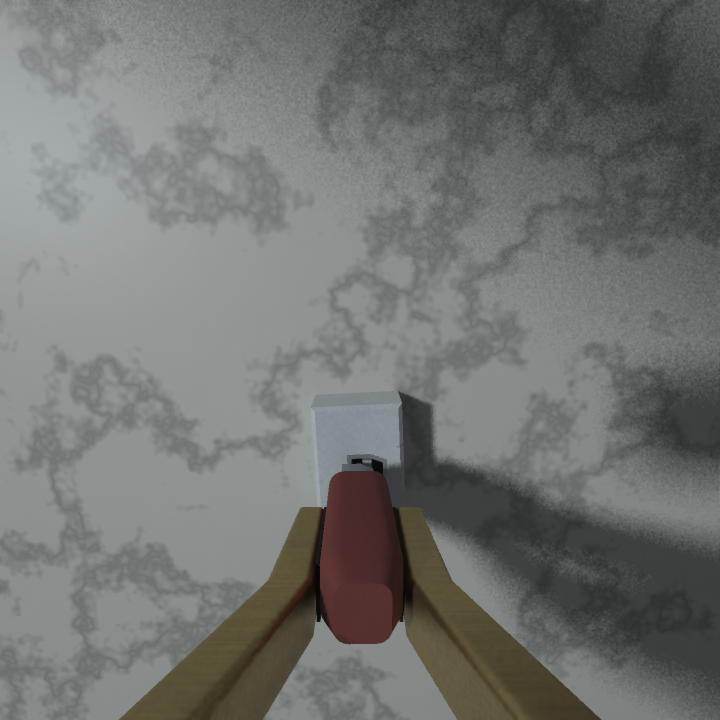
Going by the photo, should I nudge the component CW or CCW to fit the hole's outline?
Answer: Nudge it 3° CCW.
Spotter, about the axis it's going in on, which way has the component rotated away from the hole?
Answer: Clockwise
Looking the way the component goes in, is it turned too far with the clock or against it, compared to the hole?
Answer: With it
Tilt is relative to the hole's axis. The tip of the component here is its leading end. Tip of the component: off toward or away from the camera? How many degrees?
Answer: Away, 2°
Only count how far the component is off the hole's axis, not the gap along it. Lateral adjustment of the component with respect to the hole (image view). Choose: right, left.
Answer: Right
